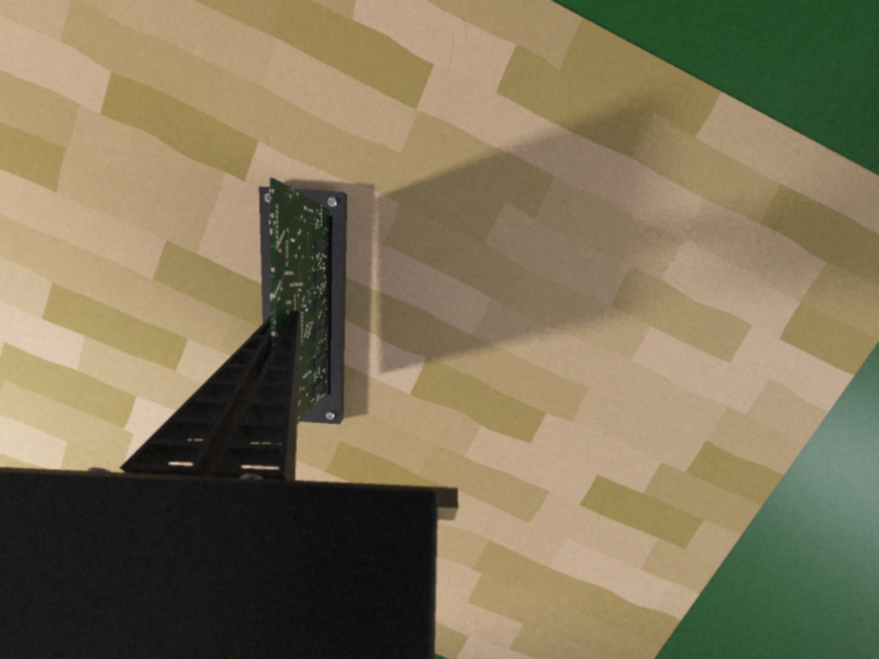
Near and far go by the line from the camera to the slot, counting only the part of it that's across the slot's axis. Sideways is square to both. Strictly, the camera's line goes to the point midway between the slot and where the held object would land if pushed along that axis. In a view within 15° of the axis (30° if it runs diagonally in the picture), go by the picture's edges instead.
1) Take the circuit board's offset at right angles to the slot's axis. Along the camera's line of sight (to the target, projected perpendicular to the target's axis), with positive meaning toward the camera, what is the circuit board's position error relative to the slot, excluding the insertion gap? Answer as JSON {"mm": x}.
{"mm": 1.1}
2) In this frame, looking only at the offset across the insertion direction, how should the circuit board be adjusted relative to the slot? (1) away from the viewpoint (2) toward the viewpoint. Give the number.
1
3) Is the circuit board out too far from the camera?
No
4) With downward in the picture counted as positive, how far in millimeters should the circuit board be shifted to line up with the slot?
+2.6 mm
